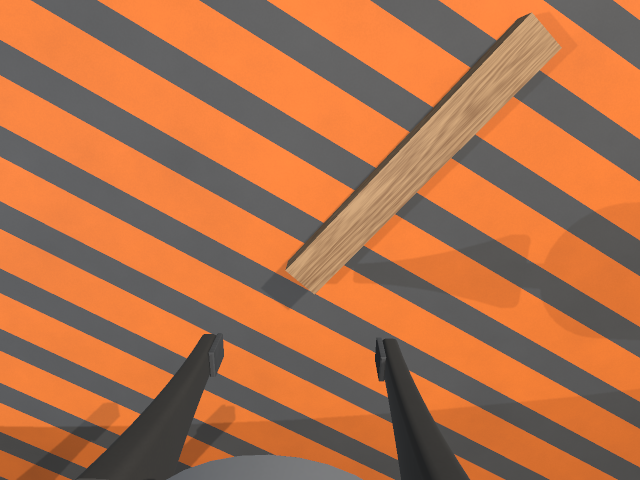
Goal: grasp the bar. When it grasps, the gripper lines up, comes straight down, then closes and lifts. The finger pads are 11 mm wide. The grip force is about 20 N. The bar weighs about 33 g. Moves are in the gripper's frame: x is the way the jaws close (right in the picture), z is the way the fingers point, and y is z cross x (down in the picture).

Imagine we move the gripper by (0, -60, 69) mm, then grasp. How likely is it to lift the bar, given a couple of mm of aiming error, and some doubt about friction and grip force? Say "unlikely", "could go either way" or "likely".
unlikely

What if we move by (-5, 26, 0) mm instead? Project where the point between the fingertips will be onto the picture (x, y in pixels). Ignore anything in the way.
(289, 396)
